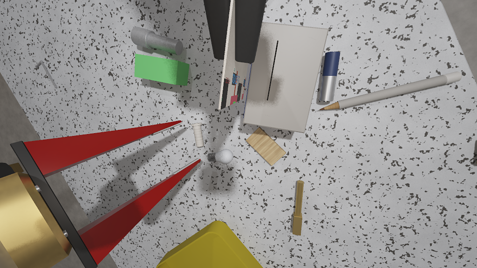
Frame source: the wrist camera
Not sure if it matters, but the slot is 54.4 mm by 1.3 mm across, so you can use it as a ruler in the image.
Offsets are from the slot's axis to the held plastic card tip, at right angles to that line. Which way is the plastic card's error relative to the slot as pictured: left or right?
Left
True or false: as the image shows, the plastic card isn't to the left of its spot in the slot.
False
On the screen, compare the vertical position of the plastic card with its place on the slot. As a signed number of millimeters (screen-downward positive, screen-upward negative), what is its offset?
-2.4 mm
